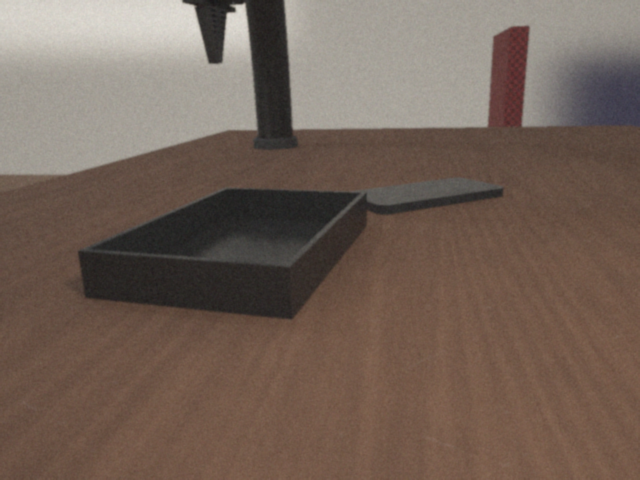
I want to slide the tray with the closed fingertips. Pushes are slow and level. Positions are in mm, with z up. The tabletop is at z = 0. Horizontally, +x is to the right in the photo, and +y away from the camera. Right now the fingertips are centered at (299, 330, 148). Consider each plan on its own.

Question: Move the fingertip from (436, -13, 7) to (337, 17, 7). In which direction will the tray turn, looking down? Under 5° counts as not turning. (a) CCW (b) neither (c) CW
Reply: c

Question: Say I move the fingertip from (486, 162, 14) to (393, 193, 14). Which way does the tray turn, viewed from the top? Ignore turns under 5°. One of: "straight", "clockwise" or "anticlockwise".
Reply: anticlockwise

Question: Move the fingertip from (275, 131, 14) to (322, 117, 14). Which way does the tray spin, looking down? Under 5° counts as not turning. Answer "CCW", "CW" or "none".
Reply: none

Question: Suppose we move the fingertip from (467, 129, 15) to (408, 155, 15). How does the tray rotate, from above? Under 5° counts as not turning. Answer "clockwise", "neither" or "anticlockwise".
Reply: anticlockwise

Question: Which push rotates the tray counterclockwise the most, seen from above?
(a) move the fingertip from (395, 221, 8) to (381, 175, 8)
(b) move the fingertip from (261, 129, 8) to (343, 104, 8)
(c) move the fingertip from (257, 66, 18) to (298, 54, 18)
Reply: (c)

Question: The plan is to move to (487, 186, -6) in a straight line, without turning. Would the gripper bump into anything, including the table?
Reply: Yes

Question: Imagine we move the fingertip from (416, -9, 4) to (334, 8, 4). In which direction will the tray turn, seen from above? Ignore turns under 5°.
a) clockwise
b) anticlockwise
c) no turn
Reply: a

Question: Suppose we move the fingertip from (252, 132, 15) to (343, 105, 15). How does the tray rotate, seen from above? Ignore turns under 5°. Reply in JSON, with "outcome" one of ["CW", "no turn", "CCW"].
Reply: {"outcome": "no turn"}

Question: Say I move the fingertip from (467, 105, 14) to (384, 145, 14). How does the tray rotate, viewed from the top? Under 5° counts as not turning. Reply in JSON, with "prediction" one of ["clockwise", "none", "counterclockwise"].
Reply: {"prediction": "counterclockwise"}

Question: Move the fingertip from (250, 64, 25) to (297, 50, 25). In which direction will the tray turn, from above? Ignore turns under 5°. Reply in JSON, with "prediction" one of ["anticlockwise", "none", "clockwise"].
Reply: {"prediction": "anticlockwise"}
